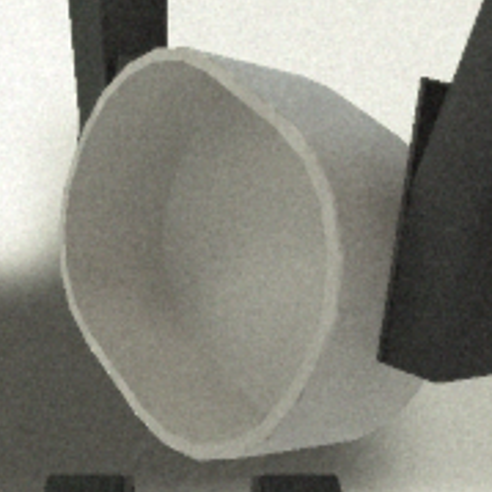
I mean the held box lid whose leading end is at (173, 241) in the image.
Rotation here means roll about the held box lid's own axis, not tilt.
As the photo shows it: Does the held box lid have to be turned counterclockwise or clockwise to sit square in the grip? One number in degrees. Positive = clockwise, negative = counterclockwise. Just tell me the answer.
-23
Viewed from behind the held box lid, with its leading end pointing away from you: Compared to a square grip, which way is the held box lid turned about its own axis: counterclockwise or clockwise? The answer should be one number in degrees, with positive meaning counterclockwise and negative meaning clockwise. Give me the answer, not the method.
23
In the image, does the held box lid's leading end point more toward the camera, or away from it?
toward
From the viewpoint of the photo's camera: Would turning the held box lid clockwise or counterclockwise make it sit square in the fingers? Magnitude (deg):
23° counterclockwise
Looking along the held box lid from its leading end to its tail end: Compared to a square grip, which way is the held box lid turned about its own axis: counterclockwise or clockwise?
clockwise
